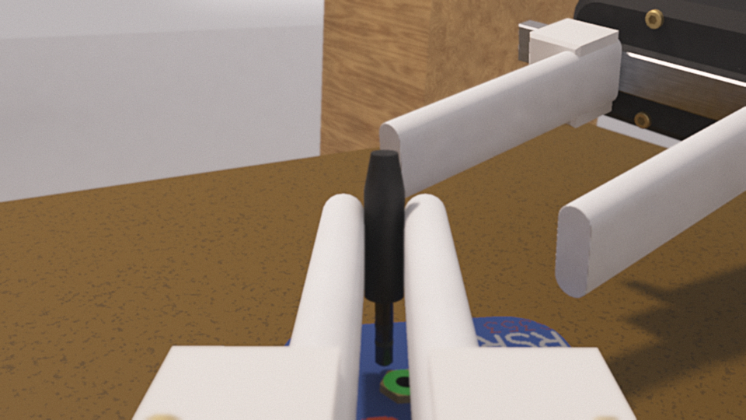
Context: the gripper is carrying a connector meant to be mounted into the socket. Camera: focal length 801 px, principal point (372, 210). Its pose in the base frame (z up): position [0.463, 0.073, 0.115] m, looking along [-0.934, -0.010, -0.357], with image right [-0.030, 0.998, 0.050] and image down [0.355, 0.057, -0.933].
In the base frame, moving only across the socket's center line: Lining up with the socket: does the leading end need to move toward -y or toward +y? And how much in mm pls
4 mm +y
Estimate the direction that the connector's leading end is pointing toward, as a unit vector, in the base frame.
[0.06, 0.05, -1.00]
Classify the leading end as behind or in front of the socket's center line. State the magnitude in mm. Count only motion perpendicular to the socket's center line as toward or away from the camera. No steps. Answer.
5 mm behind
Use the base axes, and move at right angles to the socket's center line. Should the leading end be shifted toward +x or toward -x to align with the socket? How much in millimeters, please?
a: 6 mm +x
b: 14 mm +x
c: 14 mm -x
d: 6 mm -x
a
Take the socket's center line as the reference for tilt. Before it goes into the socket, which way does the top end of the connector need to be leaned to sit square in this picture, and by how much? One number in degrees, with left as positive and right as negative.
-3°
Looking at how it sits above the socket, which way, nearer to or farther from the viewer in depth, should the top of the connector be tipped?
Toward the viewer
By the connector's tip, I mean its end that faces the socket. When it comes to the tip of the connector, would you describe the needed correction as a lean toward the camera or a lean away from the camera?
Away
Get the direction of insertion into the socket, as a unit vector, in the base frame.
[0.00, 0.00, -1.00]
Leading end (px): (384, 363)
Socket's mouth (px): (405, 382)
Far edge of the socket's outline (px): (406, 376)
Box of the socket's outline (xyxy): [395, 376, 416, 387]
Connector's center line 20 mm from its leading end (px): (384, 265)
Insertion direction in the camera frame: [-0.05, 0.93, 0.36]
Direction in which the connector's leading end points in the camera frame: [0.00, 0.95, 0.30]
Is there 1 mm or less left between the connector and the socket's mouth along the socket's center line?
Yes
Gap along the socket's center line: 0 mm
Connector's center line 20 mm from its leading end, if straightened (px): (390, 267)
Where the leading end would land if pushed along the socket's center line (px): (383, 364)
